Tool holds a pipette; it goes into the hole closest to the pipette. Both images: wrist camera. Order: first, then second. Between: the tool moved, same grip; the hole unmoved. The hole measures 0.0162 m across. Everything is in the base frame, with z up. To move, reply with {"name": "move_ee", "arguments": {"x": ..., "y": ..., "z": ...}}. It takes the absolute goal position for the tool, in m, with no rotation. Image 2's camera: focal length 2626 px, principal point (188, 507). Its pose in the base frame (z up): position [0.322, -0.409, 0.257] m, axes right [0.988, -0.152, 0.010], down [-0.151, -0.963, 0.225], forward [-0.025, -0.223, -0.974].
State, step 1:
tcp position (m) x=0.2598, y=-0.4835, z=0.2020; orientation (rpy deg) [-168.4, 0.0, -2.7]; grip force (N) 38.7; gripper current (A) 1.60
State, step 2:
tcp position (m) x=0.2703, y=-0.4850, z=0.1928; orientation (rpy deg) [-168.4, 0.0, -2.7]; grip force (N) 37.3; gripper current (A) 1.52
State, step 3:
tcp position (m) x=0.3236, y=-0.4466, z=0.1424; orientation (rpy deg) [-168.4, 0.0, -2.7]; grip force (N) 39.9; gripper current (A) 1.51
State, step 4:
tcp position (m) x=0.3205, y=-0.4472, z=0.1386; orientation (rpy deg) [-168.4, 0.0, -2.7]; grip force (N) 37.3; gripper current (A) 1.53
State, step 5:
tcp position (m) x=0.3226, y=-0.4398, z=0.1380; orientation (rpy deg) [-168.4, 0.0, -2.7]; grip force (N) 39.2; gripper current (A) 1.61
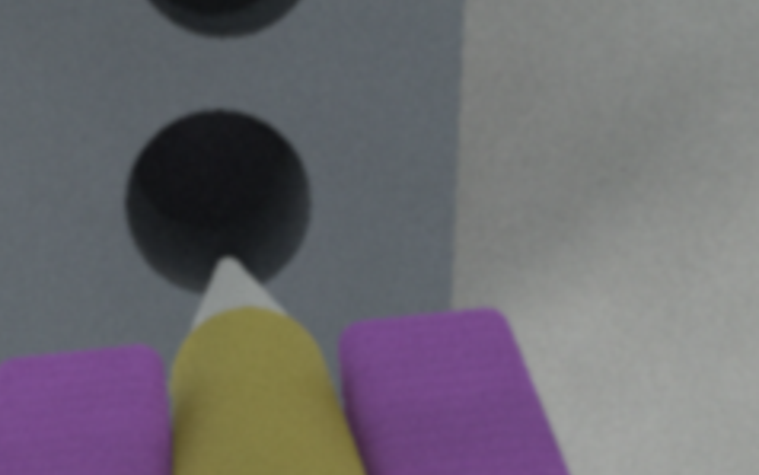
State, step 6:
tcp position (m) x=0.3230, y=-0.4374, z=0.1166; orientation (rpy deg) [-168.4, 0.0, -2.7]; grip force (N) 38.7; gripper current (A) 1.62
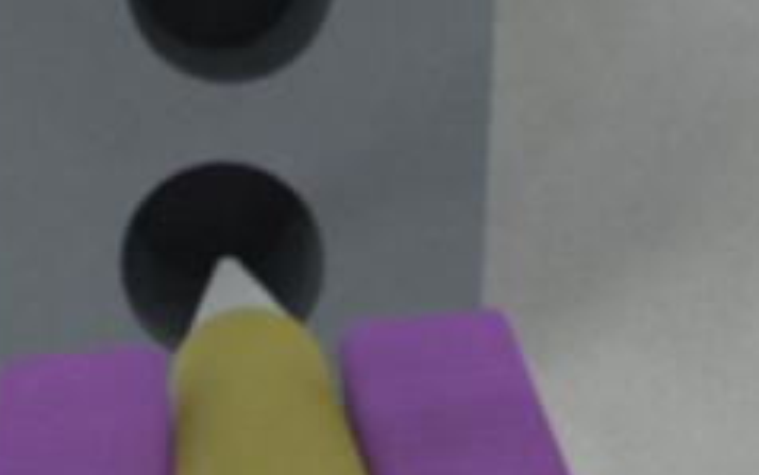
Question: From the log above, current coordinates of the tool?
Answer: x=0.3230, y=-0.4374, z=0.1166
